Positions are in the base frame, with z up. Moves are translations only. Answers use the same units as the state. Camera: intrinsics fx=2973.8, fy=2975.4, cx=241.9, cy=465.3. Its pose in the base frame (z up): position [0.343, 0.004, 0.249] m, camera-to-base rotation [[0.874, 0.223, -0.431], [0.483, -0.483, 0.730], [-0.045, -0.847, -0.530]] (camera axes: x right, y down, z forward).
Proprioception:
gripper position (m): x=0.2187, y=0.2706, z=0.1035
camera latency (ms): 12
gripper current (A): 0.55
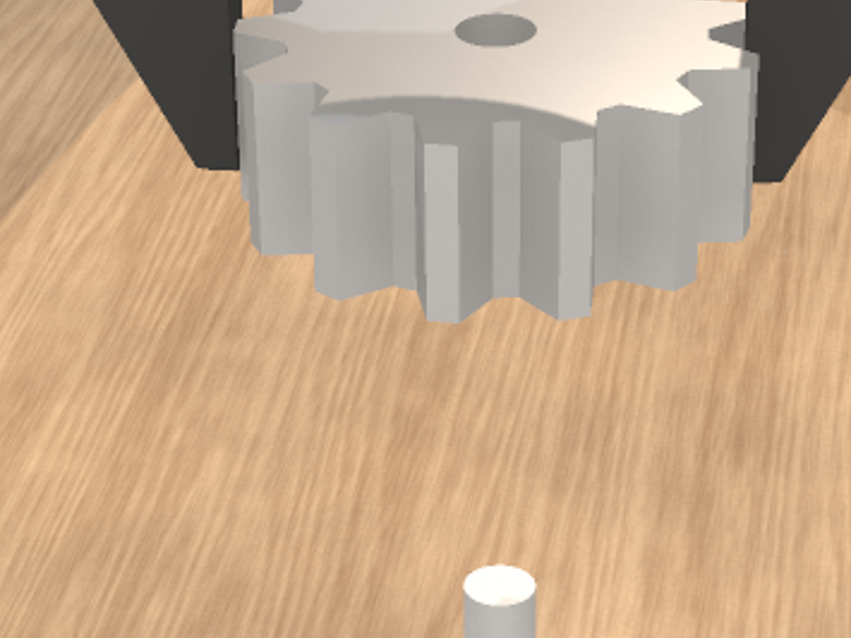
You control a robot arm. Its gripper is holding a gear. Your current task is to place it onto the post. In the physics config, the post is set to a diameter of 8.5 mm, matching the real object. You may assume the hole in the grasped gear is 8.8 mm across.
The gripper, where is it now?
x=0.2187, y=0.2706, z=0.1035

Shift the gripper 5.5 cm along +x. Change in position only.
x=0.0550, y=0.0000, z=0.0000

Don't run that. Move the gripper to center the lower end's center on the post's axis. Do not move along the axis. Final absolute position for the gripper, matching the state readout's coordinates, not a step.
x=0.2193, y=0.2704, z=0.1035

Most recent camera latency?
12 ms
